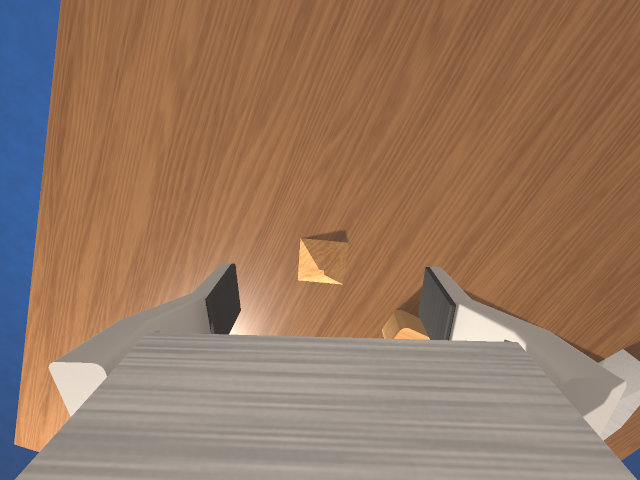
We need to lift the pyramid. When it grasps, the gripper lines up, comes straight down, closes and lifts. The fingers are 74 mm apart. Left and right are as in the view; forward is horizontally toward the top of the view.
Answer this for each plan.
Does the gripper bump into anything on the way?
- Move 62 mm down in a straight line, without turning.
No
